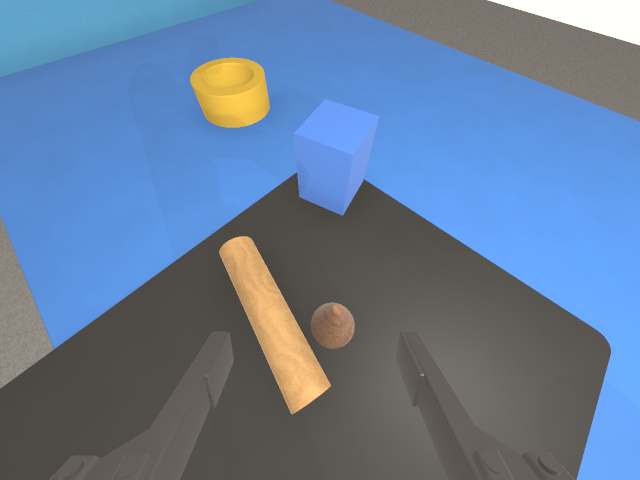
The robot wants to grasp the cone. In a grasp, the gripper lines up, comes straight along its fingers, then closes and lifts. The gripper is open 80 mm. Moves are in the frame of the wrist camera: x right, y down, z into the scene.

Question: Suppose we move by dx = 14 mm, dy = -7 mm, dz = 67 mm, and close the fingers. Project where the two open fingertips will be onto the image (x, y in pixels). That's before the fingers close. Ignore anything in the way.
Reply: [283, 297] and [387, 297]

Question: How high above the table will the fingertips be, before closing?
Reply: 54 mm

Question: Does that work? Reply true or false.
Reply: true

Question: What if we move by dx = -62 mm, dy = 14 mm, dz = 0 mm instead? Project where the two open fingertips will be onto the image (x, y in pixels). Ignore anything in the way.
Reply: [103, 375] and [270, 374]

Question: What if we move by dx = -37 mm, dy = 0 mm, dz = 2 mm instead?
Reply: [158, 344] and [321, 344]

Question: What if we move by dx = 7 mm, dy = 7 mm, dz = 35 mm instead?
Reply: [264, 331] and [390, 331]

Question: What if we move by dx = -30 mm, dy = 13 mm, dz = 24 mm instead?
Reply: [195, 349] and [332, 349]

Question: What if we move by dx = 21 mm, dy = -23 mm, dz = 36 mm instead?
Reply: [286, 284] and [412, 284]

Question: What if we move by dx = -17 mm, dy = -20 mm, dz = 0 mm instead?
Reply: [196, 305] and [362, 305]

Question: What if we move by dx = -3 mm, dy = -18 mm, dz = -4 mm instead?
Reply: [223, 311] and [393, 311]

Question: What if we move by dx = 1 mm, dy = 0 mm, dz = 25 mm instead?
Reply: [250, 327] and [385, 327]
